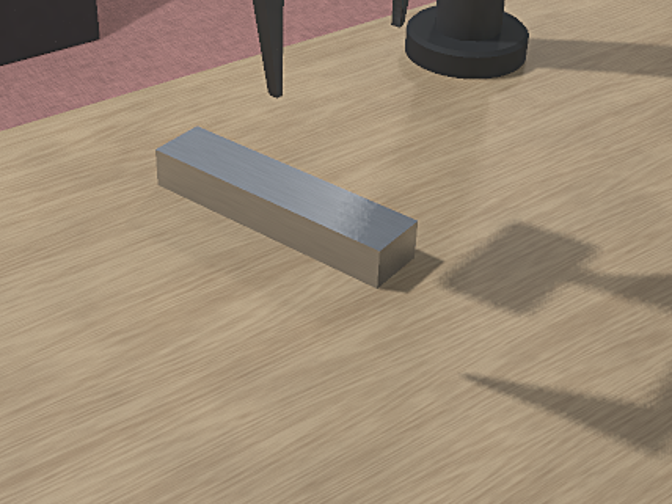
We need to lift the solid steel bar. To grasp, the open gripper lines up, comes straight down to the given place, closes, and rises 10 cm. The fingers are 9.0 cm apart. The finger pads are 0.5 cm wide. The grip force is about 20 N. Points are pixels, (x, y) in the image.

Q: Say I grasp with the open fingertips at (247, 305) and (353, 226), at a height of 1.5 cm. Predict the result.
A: A finger hits the solid steel bar on the way in.
